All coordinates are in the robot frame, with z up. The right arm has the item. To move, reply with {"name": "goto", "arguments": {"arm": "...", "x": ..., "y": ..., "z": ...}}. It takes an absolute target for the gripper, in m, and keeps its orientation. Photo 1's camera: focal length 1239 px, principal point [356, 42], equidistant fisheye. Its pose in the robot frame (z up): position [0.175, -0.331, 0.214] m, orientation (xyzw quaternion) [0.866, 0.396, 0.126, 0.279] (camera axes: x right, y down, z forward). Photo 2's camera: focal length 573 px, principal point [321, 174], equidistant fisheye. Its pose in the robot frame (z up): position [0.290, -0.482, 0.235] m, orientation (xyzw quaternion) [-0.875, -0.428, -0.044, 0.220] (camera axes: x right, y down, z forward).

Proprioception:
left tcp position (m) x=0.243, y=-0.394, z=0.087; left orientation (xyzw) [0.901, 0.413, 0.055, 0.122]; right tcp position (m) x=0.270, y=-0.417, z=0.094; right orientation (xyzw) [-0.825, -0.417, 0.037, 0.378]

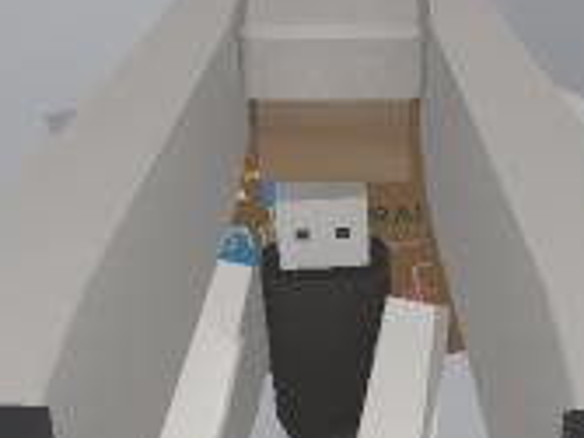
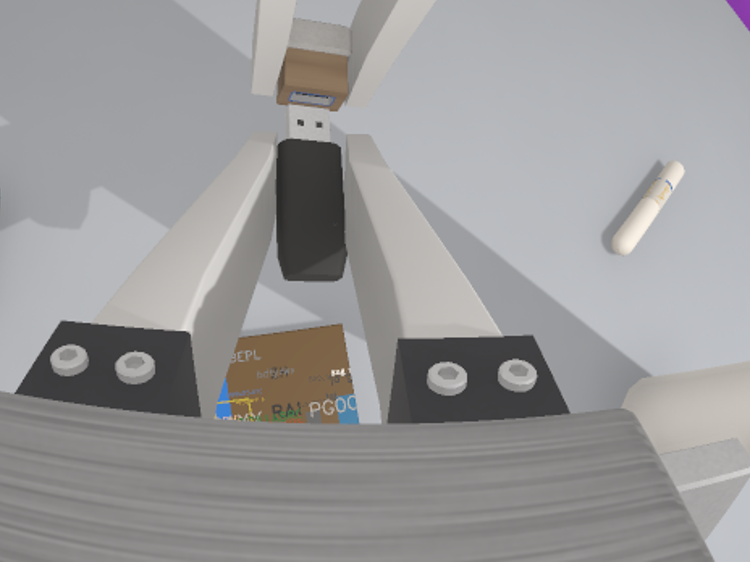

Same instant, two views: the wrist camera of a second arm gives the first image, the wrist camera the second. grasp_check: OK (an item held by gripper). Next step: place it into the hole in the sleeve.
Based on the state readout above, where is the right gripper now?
x=0.270, y=-0.417, z=0.094
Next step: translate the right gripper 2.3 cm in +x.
{"name": "goto", "arguments": {"arm": "right", "x": 0.293, "y": -0.417, "z": 0.094}}
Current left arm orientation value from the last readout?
[0.901, 0.413, 0.055, 0.122]
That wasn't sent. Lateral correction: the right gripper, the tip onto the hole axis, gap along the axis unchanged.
{"name": "goto", "arguments": {"arm": "right", "x": 0.271, "y": -0.416, "z": 0.092}}
